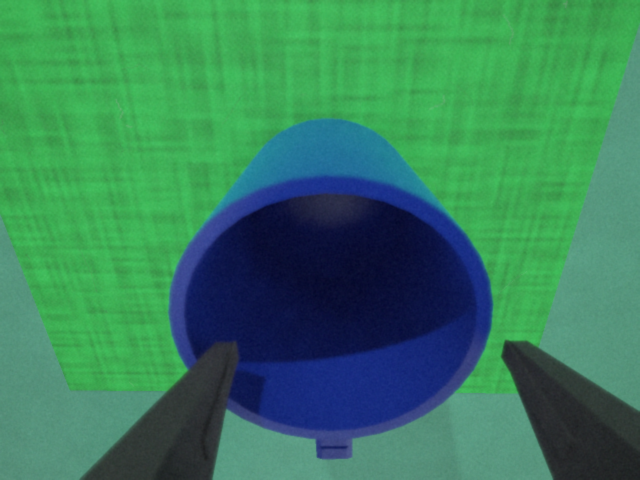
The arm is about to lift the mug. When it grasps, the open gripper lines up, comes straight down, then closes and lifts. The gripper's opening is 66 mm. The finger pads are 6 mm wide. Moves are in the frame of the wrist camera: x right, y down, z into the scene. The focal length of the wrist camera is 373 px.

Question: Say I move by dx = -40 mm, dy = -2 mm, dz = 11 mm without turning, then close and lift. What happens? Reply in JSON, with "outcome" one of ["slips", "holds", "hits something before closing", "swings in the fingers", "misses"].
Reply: {"outcome": "holds"}
